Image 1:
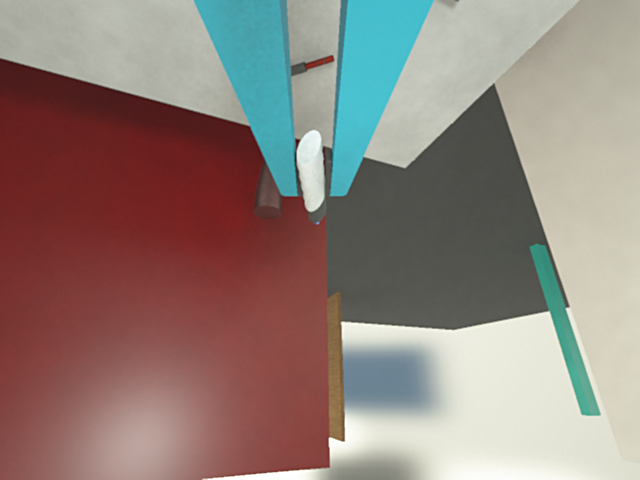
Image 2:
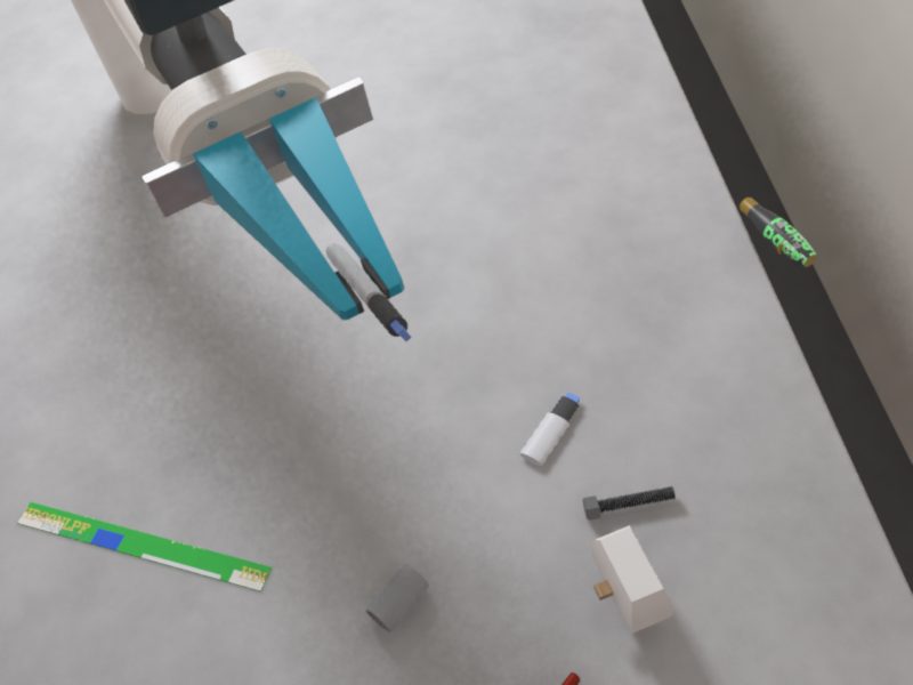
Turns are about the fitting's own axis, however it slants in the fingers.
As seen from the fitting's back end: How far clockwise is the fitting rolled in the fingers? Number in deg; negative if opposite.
17
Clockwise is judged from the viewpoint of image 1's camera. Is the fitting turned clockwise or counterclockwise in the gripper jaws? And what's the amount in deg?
clockwise, 17 degrees
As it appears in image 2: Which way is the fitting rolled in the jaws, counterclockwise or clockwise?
counterclockwise
